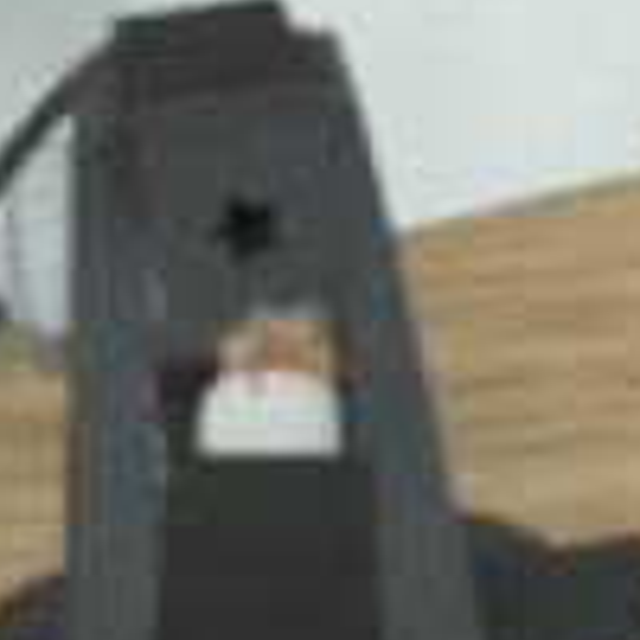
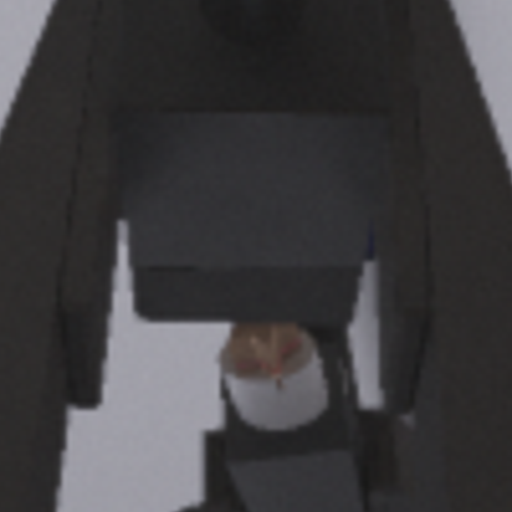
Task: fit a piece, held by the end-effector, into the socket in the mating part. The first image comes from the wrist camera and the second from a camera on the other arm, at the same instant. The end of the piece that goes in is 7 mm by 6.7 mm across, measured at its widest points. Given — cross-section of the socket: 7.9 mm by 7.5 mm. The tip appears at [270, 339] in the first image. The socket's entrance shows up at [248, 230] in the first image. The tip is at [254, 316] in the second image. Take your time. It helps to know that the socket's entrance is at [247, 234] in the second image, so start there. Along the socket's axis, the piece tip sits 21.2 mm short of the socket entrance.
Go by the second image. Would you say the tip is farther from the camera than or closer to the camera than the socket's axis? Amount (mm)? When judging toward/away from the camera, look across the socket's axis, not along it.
2 mm farther

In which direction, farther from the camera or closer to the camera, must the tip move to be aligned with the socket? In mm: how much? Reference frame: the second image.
2 mm closer

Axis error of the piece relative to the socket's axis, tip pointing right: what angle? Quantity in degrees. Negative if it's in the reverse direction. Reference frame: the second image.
-8

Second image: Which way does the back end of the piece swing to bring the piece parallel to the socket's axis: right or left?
left

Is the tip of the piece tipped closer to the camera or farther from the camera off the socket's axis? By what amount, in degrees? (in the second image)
1° closer

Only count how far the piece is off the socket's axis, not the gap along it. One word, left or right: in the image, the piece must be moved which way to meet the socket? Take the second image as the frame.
left

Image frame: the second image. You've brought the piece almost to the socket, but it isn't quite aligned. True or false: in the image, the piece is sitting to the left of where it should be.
False
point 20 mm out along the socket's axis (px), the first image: [283, 349]
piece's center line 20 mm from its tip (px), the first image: [269, 491]
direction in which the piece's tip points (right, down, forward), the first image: [0.09, -0.52, 0.85]
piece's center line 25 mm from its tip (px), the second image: [283, 404]
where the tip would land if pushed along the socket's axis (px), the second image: [259, 215]
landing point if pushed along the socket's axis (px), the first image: [235, 214]

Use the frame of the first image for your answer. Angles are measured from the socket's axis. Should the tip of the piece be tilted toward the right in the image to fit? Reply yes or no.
no

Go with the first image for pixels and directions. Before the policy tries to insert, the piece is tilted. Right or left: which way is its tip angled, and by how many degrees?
Right, 8 degrees
